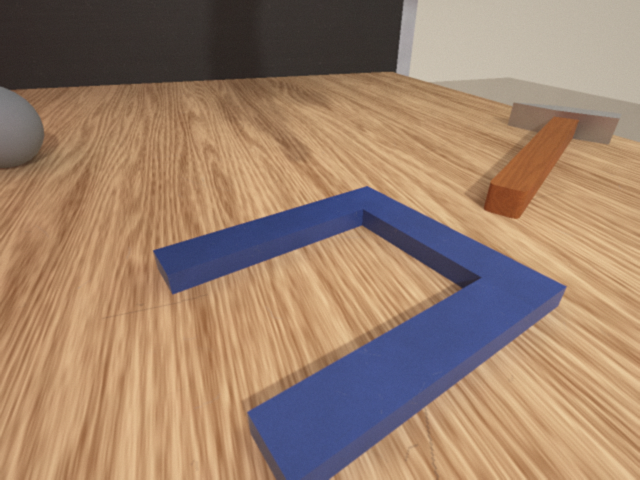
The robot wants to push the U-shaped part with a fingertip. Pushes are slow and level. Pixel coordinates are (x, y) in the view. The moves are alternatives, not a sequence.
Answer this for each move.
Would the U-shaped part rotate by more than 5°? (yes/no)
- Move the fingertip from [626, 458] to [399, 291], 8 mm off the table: no
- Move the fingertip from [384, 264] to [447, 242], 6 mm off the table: no
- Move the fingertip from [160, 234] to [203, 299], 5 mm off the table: yes
